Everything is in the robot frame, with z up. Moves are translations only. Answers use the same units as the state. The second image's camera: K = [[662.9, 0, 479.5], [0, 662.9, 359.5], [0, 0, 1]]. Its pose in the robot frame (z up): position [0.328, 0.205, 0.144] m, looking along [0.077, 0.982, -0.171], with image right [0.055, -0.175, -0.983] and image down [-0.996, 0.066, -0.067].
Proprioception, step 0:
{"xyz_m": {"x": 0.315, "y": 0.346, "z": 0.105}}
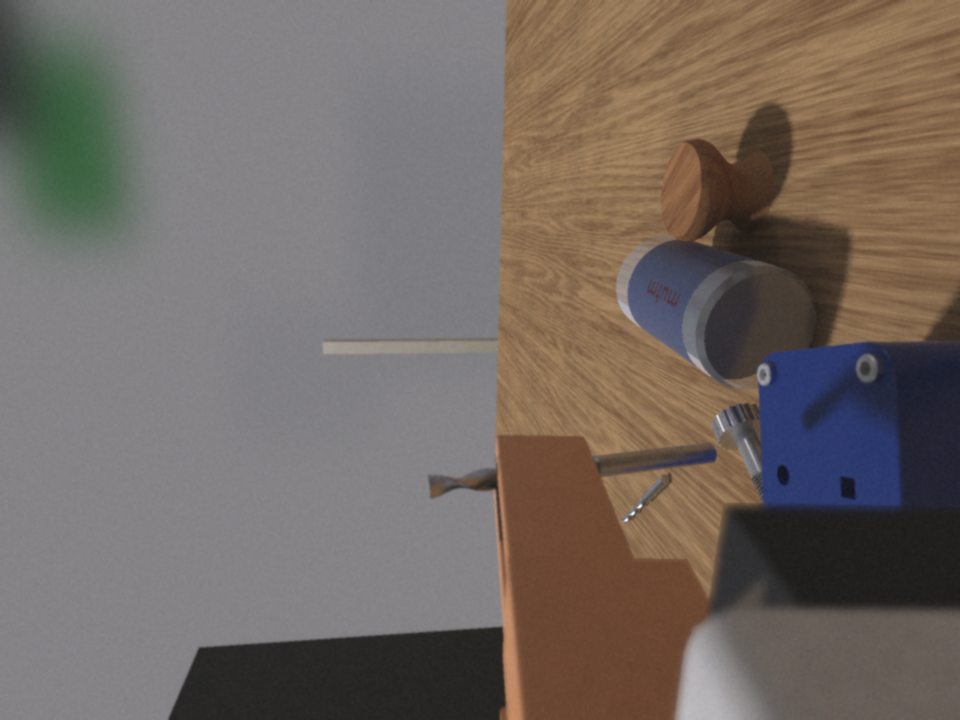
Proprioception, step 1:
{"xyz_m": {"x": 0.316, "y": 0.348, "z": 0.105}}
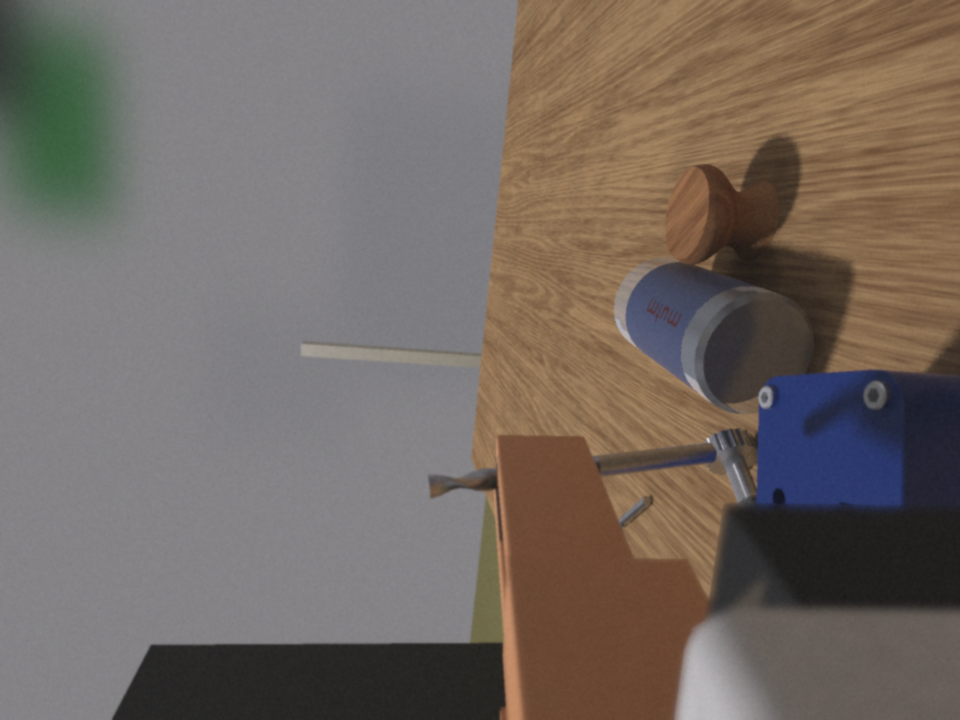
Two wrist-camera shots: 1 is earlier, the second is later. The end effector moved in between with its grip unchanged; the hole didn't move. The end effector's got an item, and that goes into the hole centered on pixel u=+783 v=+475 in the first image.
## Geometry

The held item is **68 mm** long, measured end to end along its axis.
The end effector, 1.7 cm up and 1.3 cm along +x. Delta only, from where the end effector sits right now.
{"x": 0.013, "y": 0.000, "z": 0.017}
